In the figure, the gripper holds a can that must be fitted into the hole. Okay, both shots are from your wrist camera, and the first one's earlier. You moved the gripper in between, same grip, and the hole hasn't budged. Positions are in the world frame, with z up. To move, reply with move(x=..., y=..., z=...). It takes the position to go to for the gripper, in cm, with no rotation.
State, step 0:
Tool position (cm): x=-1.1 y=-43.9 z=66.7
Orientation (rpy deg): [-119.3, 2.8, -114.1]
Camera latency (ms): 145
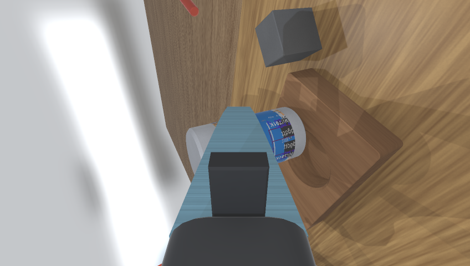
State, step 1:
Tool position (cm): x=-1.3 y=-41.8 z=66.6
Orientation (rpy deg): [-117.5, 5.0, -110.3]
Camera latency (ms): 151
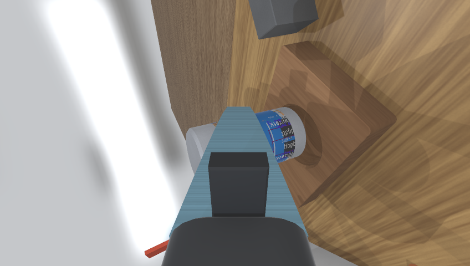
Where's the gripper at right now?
x=-1.3 y=-41.8 z=66.6
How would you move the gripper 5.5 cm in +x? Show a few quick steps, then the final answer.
Now at x=-1.3 y=-41.8 z=66.6
Move by x=5.5 y=0.0 z=0.0
x: -1.3 + 5.5 = 4.2
y: -41.8 + 0.0 = -41.8
z: 66.6 + 0.0 = 66.6
=> move(x=4.2, y=-41.8, z=66.6)
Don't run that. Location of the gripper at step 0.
x=-1.1 y=-43.9 z=66.7
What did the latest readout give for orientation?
[-117.5, 5.0, -110.3]
